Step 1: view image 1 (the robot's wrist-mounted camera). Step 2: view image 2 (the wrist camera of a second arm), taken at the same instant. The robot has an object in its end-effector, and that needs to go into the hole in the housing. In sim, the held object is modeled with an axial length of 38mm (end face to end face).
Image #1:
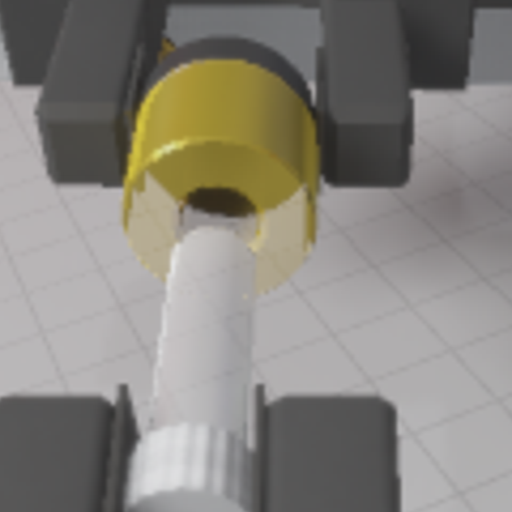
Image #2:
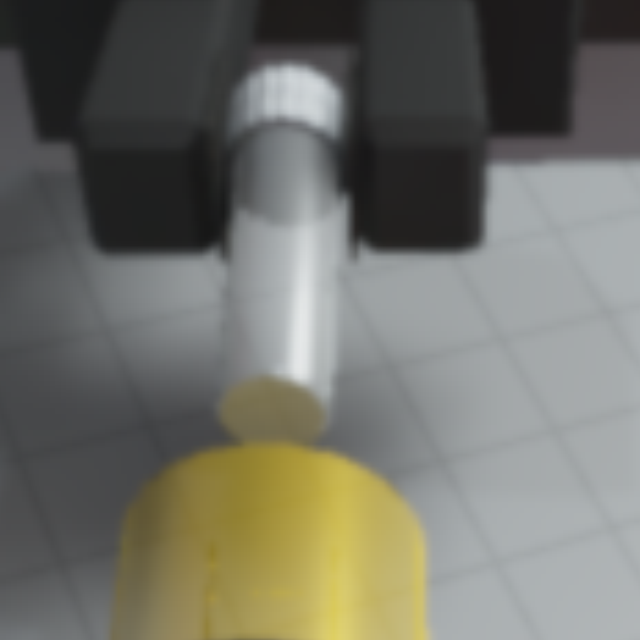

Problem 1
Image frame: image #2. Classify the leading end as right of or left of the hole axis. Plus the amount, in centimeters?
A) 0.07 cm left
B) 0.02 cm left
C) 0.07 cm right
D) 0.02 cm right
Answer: A
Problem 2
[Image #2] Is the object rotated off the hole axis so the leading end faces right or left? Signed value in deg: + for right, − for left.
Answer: 0
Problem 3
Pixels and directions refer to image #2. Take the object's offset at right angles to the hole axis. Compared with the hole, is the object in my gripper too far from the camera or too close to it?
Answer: It's too close to the camera.
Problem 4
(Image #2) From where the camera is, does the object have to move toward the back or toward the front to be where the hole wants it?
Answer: back
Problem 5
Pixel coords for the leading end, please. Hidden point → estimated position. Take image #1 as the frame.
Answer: (214, 258)
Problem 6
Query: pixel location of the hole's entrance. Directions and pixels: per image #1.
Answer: (219, 225)
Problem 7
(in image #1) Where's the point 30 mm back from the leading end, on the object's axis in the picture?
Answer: (195, 460)
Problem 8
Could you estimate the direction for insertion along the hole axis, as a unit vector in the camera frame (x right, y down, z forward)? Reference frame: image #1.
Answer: [-0.02, -0.75, 0.66]
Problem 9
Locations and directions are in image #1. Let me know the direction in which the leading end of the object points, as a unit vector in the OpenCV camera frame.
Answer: [-0.02, -0.75, 0.66]
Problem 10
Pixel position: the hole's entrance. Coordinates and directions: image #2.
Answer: (275, 548)
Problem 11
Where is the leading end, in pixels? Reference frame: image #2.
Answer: (273, 415)
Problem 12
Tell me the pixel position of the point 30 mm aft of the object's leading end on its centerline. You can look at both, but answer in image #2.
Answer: (286, 180)
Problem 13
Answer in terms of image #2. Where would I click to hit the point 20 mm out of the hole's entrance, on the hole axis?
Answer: (284, 369)
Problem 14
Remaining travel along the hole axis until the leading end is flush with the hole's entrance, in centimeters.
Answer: 1.10 cm
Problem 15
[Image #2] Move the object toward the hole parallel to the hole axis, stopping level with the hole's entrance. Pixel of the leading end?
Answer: (267, 518)
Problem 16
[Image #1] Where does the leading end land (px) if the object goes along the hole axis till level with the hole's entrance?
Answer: (220, 201)
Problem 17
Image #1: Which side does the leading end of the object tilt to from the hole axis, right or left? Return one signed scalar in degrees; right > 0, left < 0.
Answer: 0
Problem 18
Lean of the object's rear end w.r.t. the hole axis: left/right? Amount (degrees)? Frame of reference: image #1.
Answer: 0 degrees
